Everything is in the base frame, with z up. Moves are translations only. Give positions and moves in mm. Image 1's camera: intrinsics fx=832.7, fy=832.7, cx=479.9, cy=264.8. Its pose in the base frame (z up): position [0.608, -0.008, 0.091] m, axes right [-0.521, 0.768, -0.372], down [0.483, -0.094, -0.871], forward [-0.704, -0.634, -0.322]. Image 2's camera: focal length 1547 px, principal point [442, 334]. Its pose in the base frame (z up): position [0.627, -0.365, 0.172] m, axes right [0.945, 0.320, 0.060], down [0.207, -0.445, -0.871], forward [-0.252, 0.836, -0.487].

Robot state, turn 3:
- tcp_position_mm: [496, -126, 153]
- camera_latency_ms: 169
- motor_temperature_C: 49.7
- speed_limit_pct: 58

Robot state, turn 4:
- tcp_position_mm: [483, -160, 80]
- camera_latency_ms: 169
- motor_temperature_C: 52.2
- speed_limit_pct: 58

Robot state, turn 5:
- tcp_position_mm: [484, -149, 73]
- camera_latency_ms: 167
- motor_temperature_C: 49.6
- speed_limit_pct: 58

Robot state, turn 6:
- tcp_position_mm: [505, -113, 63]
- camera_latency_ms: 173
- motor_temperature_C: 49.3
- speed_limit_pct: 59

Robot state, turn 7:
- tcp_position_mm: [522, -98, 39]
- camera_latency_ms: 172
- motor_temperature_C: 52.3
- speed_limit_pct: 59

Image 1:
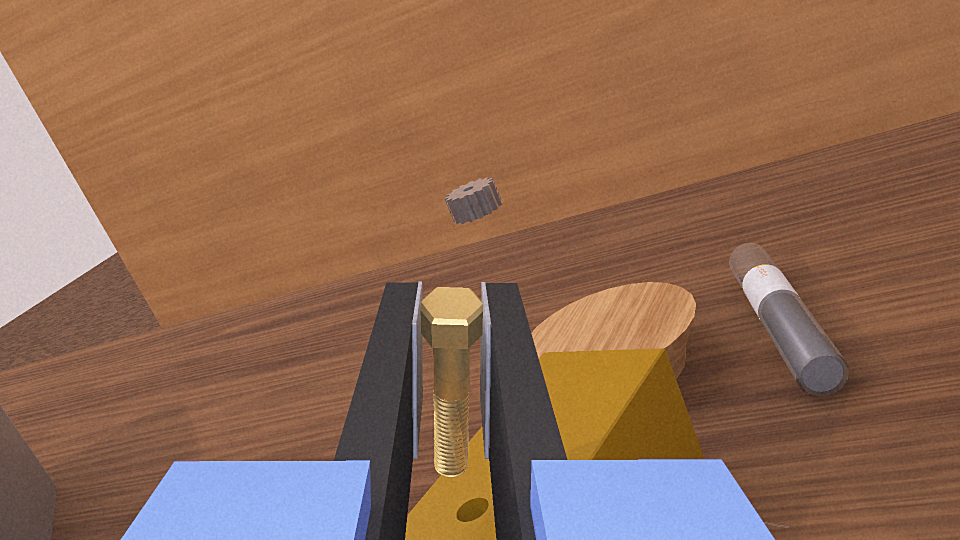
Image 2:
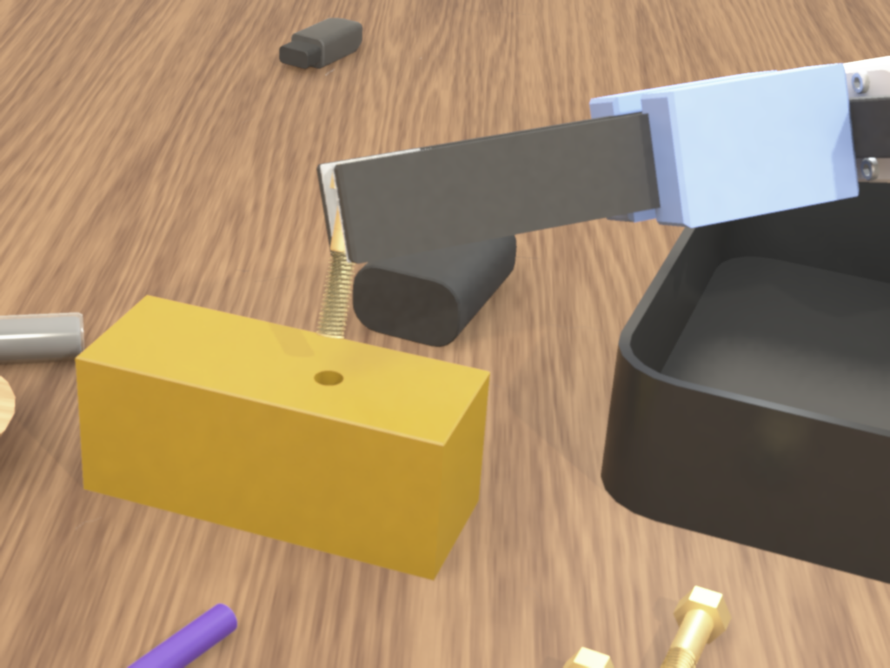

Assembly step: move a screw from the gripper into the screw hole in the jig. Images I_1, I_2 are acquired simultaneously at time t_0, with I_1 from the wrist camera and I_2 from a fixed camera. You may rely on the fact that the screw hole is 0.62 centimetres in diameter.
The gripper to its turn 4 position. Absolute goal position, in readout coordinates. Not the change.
[483, -160, 80]
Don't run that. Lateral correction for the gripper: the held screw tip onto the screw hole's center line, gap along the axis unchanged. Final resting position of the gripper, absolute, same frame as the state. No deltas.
[522, -98, 39]
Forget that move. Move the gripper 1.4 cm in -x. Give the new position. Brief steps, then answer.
Now at [522, -98, 39]
Move by [-14, 0, 0]
x: 522 - 14 = 508
y: -98 + 0 = -98
z: 39 + 0 = 39
So: [508, -98, 39]
